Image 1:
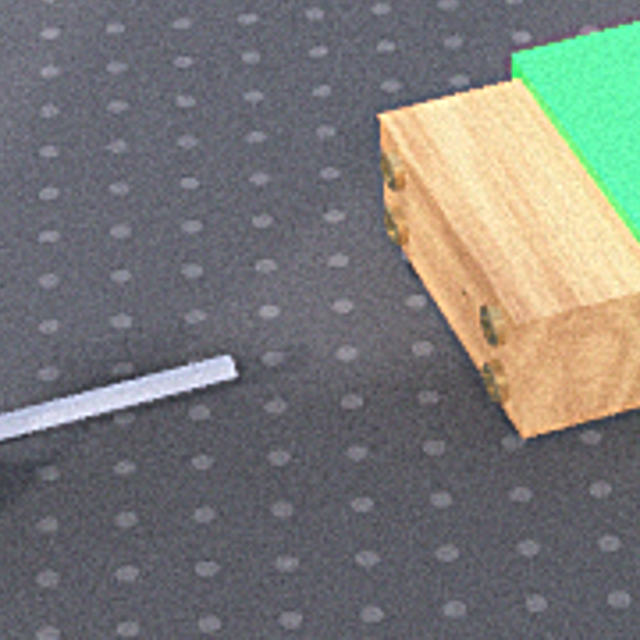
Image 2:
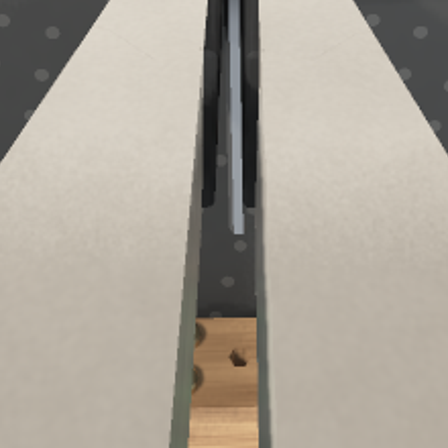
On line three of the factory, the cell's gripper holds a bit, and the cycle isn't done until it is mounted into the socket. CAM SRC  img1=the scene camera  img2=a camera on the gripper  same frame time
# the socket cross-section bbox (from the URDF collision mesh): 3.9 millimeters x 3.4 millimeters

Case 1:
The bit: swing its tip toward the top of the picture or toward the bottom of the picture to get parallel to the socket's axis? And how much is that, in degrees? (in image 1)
0 degrees
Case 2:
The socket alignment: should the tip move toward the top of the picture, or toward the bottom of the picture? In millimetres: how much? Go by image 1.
0.0 mm
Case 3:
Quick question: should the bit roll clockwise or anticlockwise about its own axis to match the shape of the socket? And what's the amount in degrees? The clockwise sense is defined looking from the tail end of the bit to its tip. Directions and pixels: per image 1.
Hard to tell from this view: probably between 3 degrees clockwise and 25 degrees anticlockwise. I'd look again from closer, or from another side.
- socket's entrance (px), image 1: [468, 305]
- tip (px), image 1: [233, 367]
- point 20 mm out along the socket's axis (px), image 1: [298, 350]
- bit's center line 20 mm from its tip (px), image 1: [60, 413]
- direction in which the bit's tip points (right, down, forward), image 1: [0.96, -0.22, 0.17]
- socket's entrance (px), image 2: [240, 356]
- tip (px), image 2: [238, 228]
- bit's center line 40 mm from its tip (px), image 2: [234, 17]
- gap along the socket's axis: 27.5 mm
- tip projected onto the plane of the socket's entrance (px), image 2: [241, 355]
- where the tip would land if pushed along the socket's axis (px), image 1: [467, 305]
